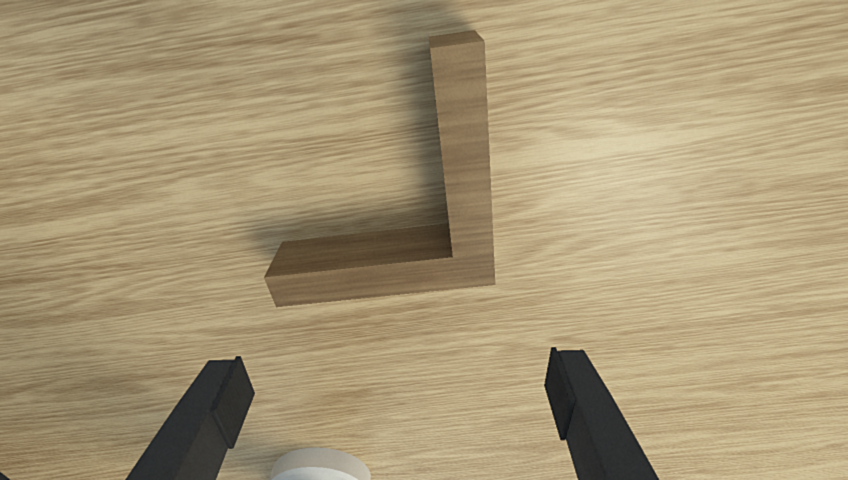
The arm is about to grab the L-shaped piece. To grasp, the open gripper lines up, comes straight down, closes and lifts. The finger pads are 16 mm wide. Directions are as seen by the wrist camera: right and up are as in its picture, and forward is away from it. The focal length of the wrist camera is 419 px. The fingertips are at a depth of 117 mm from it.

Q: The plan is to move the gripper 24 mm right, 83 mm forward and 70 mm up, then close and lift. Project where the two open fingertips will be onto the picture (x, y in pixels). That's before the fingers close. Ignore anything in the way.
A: (370, 172) and (545, 166)

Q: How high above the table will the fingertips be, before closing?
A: 24 mm

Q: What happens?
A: It's held firmly, and lifts cleanly.
